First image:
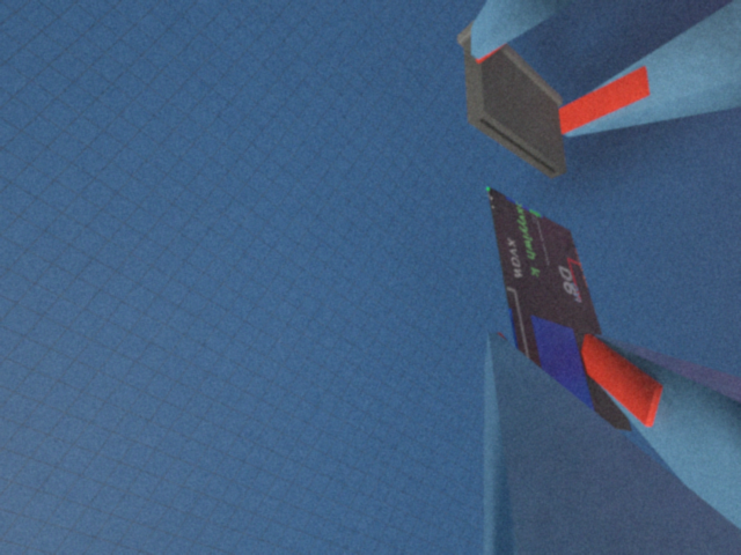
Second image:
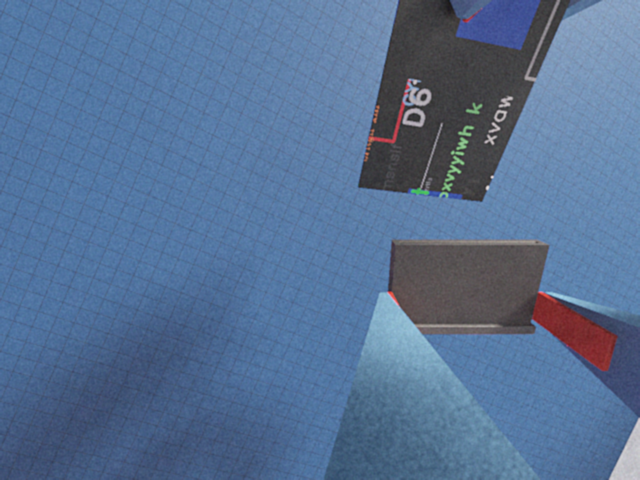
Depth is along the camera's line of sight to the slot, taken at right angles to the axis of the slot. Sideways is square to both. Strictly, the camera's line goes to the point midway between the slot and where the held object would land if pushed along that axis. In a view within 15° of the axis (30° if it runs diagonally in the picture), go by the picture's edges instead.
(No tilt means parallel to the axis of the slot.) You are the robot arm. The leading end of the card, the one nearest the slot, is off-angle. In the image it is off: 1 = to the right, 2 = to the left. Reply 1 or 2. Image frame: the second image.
2
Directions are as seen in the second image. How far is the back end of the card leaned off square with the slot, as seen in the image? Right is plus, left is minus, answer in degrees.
12°
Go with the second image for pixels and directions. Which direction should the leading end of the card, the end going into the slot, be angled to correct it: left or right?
right
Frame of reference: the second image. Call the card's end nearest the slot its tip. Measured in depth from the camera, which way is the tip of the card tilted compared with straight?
Away from the camera
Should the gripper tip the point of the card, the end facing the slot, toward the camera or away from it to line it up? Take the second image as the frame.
Toward the camera
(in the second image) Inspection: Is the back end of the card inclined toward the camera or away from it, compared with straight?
The back end is inclined 7° toward the camera.
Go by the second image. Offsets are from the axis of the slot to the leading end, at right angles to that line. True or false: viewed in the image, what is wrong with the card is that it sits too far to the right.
False
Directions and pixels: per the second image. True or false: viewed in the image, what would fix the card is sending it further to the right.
True
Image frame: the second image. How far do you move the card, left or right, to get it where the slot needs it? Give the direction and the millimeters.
19.6 mm right
